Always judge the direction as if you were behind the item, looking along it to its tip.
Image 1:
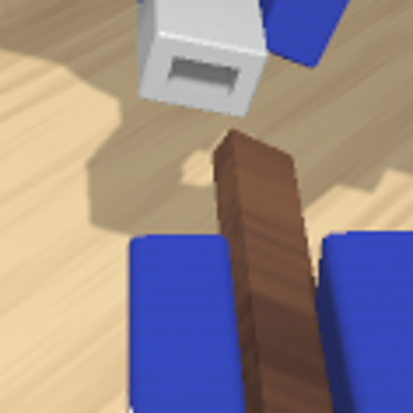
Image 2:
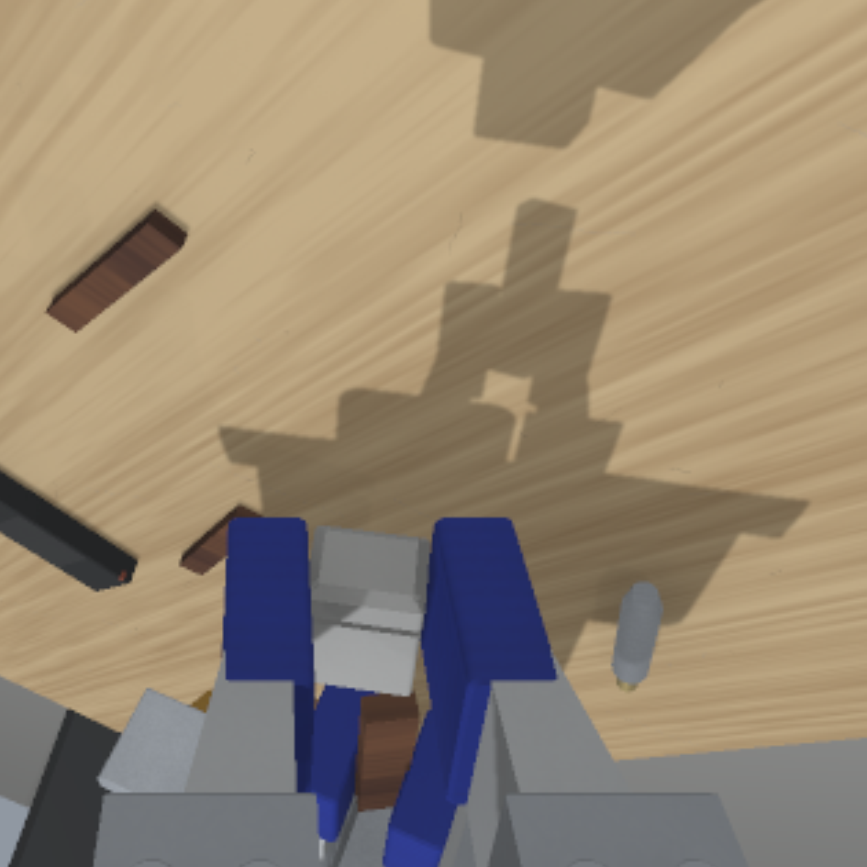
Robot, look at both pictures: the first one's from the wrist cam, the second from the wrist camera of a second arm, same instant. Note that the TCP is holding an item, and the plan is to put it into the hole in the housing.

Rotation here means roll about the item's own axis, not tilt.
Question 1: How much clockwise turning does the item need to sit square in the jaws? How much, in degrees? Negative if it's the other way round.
-30.4
